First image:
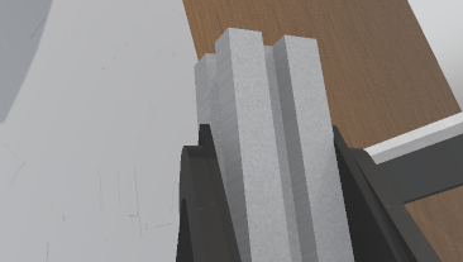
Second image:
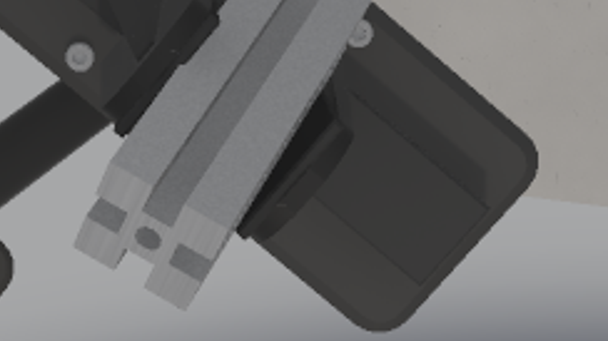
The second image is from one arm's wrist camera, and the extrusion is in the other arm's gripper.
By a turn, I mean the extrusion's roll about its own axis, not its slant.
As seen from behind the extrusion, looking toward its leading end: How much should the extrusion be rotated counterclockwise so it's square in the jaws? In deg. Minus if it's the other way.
14.2
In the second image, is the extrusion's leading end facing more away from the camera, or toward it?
Toward
